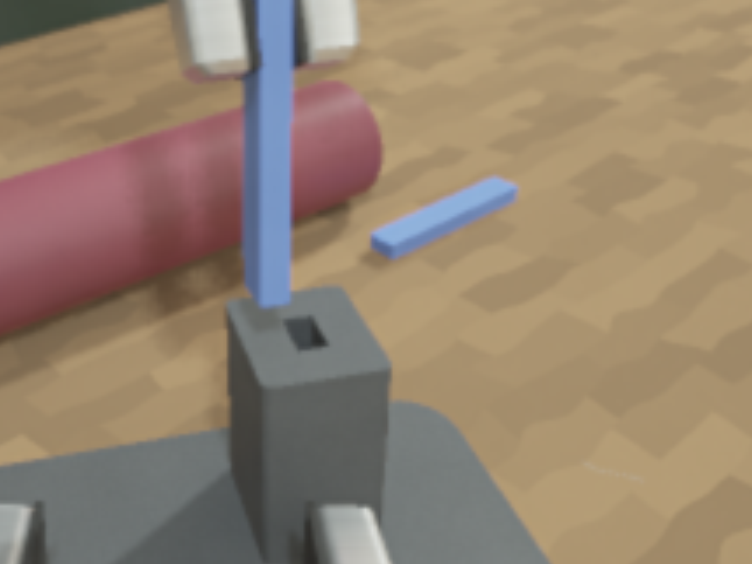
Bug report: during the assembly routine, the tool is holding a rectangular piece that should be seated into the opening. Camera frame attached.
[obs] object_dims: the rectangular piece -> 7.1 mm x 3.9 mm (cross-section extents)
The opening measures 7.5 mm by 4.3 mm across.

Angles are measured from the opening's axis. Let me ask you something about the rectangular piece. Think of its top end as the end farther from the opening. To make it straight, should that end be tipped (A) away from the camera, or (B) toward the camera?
B
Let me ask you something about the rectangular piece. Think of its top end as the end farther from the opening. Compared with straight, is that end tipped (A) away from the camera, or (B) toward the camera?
A
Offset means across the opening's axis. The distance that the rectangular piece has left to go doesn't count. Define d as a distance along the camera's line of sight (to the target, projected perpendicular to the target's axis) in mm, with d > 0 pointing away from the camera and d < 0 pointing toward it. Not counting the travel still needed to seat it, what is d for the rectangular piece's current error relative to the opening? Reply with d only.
-1.4
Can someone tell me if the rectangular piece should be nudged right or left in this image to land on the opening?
It should be nudged right.
